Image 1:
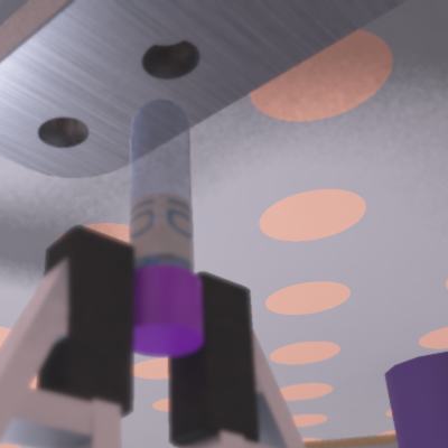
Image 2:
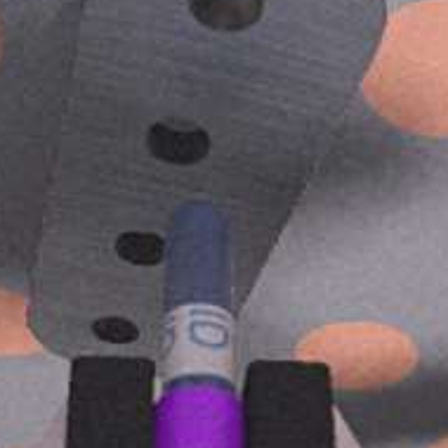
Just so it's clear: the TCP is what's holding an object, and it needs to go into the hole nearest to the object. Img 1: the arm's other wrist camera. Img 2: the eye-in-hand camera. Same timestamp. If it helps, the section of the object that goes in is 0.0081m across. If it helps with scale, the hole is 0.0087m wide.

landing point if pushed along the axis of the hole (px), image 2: (204, 148)
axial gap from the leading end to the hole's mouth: 10 mm
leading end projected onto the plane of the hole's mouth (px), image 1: (154, 48)
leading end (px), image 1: (160, 107)
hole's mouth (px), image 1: (170, 59)

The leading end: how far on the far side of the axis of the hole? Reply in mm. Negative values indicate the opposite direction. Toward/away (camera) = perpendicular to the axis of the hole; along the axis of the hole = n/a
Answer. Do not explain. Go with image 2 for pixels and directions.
+1

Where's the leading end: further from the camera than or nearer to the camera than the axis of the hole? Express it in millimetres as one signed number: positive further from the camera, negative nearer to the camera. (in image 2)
+1

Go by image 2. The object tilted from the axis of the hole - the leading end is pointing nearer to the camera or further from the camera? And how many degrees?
1° nearer
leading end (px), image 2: (197, 206)
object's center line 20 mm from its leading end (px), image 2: (198, 342)
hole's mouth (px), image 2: (177, 142)
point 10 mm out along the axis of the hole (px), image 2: (170, 197)
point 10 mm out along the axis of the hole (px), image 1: (176, 115)

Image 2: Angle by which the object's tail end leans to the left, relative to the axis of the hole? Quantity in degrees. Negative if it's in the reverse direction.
-6

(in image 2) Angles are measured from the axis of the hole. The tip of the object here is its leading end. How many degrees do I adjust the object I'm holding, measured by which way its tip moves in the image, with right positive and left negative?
6°
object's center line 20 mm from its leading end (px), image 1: (160, 227)
